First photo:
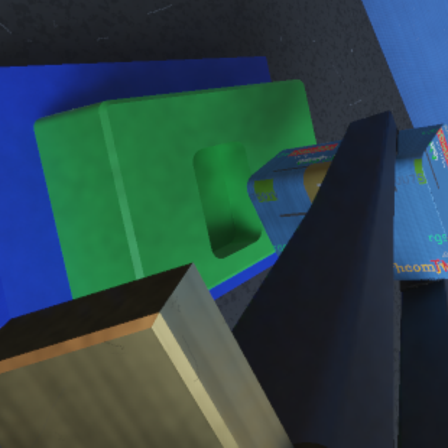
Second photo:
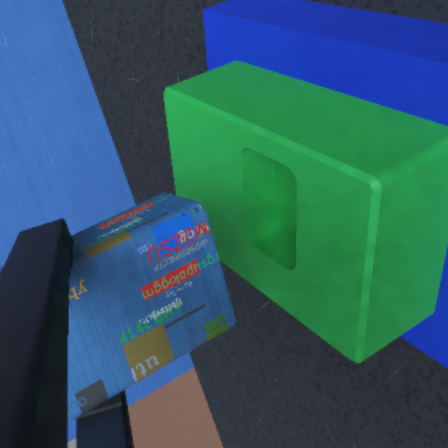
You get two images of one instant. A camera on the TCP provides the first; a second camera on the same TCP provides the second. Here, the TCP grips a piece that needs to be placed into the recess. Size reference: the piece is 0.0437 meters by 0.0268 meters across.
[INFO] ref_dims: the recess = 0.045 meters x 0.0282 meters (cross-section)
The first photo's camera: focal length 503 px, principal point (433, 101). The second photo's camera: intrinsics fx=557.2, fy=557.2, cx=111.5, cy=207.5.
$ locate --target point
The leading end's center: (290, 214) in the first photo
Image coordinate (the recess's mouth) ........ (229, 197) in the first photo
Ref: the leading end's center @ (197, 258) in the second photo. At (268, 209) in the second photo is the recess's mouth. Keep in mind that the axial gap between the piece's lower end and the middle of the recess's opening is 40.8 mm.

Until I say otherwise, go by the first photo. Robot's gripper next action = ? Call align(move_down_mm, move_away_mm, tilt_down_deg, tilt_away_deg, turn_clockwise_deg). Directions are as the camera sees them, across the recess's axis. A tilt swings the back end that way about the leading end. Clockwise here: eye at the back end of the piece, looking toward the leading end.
align(-9.2, 10.5, 0, 0, 17)

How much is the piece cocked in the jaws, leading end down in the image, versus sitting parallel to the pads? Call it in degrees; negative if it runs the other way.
0

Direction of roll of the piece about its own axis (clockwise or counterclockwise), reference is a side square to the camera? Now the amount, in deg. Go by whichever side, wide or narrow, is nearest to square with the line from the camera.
Counterclockwise, 31°
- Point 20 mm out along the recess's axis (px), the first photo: (266, 193)
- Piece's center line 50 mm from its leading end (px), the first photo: (412, 203)
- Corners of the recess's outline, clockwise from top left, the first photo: (190, 151), (243, 138), (264, 237), (214, 263)
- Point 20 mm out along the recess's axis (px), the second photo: (225, 231)
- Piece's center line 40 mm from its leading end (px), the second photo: (88, 314)
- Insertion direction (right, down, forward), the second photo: [0.86, -0.39, 0.33]
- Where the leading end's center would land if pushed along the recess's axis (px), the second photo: (292, 208)
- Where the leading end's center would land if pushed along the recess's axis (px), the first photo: (209, 222)
